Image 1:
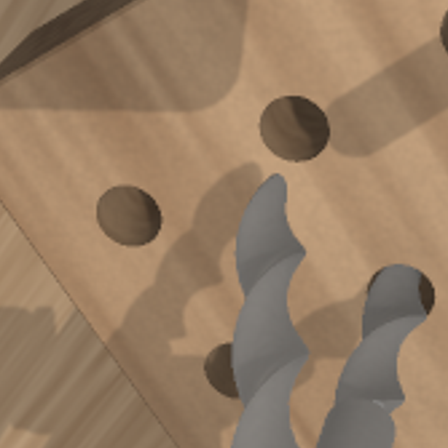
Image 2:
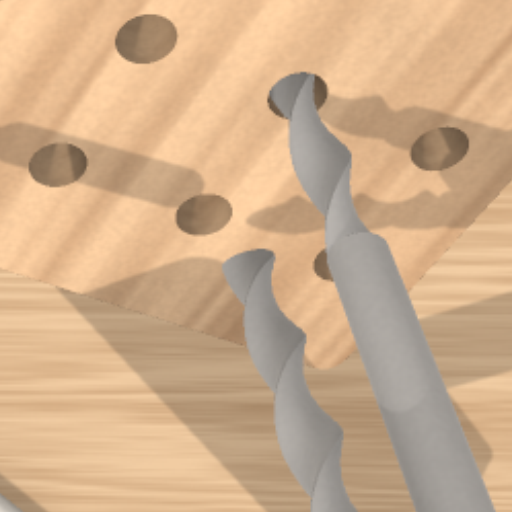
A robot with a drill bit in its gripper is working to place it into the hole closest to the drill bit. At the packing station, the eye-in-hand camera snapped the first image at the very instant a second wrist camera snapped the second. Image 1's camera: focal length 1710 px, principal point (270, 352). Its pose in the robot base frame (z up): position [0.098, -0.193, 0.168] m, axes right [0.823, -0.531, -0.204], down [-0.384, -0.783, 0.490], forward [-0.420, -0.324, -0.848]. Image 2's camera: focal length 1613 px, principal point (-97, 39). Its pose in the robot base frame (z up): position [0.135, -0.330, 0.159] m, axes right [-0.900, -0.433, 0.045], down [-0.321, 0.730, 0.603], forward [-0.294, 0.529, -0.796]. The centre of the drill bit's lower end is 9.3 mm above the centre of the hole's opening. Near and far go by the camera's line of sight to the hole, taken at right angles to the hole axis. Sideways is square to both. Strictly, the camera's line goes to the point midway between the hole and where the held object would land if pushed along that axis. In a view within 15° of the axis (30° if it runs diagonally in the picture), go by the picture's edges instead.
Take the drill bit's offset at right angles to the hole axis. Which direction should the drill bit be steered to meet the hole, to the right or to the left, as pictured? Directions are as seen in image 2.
It should be steered to the left.

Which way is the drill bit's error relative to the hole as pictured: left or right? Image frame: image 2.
Right

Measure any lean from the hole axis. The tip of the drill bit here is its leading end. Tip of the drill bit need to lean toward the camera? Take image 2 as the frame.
Yes

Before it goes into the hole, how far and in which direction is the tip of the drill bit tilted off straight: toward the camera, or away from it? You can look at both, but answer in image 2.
12.4° away from the camera

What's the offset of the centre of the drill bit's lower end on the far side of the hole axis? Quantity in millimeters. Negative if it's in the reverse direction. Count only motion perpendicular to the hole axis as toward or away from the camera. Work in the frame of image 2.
-0.5
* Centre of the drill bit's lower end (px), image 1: (270, 202)
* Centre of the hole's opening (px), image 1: (294, 129)
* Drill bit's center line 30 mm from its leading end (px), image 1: (270, 396)
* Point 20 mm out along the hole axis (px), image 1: (248, 219)
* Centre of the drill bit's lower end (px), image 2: (248, 261)
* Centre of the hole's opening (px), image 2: (203, 215)
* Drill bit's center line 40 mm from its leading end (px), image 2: (334, 504)
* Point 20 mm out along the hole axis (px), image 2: (239, 343)
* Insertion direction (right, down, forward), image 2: [-0.04, -0.60, 0.80]
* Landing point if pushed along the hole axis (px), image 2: (231, 204)
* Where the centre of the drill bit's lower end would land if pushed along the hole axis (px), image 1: (290, 162)
